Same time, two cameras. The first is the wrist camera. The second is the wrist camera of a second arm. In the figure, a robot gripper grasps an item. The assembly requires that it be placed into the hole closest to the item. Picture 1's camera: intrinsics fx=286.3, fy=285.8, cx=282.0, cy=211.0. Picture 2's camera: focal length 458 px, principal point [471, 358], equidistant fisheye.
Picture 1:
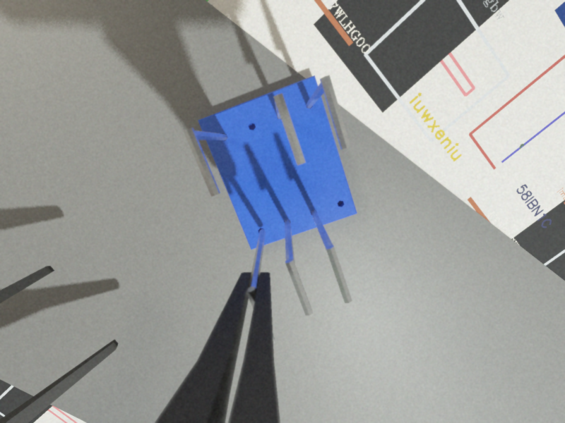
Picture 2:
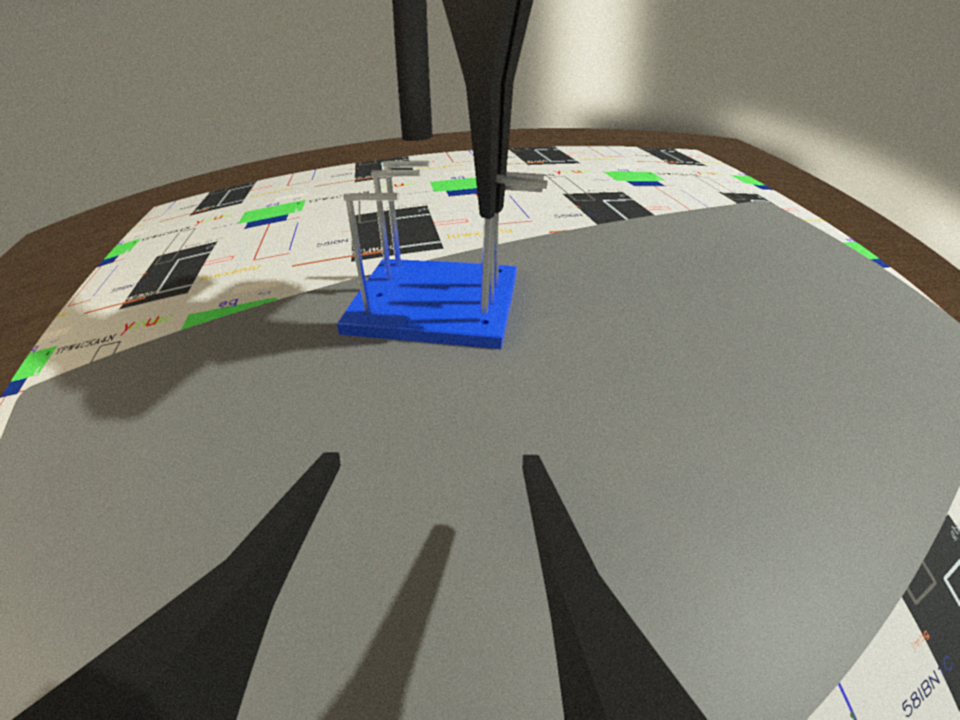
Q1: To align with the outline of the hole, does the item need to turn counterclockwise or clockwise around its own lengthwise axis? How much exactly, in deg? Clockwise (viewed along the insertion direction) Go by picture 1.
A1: Can't tell exactly from this view: somewhere between 22.0° clockwise and 16.0° counterclockwise. A closer look or another angle would help.
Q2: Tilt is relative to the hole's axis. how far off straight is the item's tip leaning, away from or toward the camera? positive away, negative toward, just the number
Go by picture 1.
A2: -2.6°
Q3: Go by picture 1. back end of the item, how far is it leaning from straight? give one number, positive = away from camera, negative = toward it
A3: +2.6°
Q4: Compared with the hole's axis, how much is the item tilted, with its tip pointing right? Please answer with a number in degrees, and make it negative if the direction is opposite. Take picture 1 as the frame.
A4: -0.8
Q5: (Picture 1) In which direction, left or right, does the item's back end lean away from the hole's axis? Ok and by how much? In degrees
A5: Right, 0.8°
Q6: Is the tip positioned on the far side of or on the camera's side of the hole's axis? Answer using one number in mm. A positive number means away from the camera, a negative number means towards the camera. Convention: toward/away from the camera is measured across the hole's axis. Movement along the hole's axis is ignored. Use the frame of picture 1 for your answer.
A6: -1.4
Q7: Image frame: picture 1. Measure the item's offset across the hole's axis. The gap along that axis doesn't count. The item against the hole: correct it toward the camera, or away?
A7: away
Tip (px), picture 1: [262, 231]
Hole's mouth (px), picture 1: [261, 231]
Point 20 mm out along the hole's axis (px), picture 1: [258, 242]
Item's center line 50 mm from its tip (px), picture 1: [255, 272]
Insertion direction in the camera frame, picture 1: [0.00, -0.24, 0.97]
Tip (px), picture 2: [483, 312]
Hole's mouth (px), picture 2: [485, 322]
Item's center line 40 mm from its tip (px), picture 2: [487, 236]
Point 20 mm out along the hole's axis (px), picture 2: [484, 285]
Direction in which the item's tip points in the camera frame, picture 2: [-0.02, 0.75, 0.66]
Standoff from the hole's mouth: 4.3 mm
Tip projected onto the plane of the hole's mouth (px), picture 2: [484, 320]
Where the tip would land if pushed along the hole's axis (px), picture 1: [263, 229]
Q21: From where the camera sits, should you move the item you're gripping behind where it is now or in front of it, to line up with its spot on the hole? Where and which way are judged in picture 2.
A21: In front
